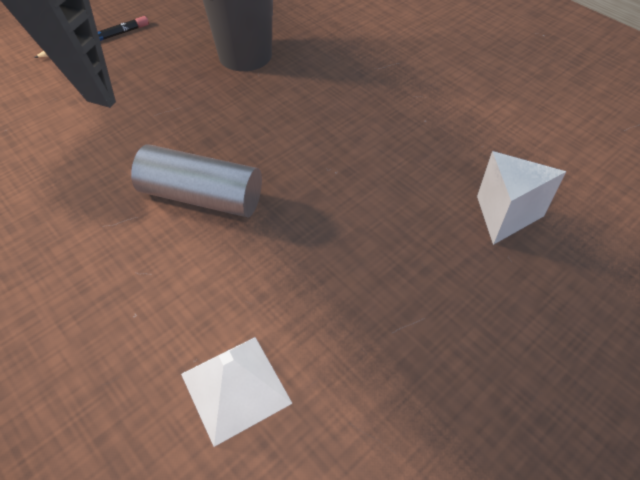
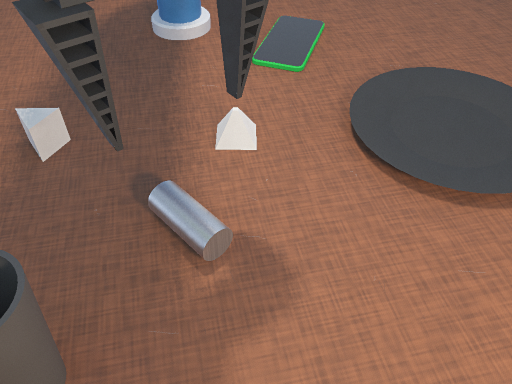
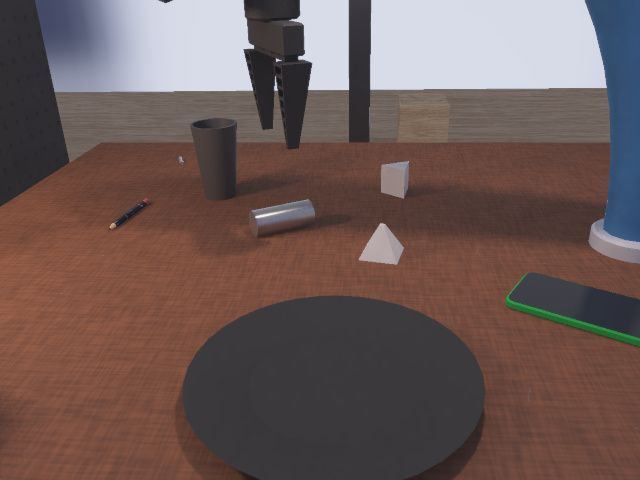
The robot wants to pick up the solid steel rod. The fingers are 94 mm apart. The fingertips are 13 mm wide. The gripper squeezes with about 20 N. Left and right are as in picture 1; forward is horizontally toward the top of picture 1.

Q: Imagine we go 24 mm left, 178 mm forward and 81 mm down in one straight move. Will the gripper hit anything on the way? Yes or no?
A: Yes
